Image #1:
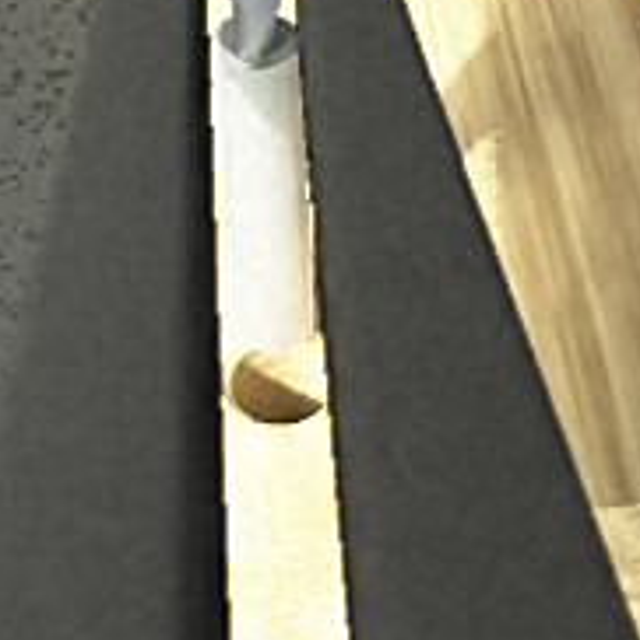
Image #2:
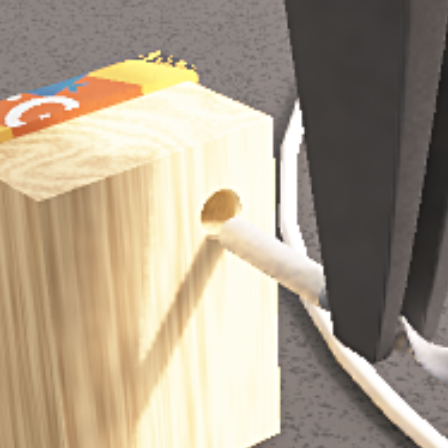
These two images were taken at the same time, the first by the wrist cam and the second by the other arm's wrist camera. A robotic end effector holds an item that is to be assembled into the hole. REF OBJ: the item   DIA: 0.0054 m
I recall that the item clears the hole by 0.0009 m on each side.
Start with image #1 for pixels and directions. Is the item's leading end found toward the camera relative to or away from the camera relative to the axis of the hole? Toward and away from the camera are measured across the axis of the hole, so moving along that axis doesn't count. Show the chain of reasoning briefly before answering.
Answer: Image #1: leading end at x=275, y=325, hole at x=282, y=374
Image #2: leading end at x=230, y=232, hole at x=220, y=214
Let g be the gap along the axis, d the offset away from image #1's camera, and s the offset to the right in image #1
s ≈ 0.0 mm
In image #1 it looks 3.2 mm out along the axis: 0.63 g + 0.78 d = 3.2
In image #2 it looks 1.8 mm across the axis (down is positive): 0.75 d + 0.66 s = 1.8
Solving: g = 2.1 mm, d = 2.4 mm
Answer: away

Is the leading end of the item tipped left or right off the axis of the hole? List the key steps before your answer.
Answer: Leading end at x=275, y=325
20 mm back along its center line: x=259, y=107
If it were straight, that would be at x=243, y=111
The difference has a component of 16.2 px right
At about 16.24 px/mm, that's 16.2 / 16.24 = 1.0 mm
Its tail end leans asin(1.0 / 20) = 3° that way, so its leading end points left
Answer: left

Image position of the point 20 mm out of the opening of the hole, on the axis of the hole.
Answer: x=251, y=164

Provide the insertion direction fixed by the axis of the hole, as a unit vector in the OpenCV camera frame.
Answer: [0.10, 0.81, 0.57]

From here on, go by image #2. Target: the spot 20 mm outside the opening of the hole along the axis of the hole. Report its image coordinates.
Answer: x=304, y=257

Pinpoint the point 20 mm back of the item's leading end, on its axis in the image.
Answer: x=310, y=280

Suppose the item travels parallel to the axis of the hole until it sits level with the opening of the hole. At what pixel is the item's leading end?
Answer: x=222, y=227

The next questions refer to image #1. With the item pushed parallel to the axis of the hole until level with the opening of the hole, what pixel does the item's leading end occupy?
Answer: x=278, y=346

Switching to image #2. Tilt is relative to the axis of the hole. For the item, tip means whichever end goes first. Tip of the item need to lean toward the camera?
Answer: Yes

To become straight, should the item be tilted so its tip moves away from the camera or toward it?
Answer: It should be tilted so its tip moves toward the camera.

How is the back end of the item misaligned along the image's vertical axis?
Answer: Tilted down

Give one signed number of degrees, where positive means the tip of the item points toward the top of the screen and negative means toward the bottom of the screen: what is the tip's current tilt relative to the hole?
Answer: 2
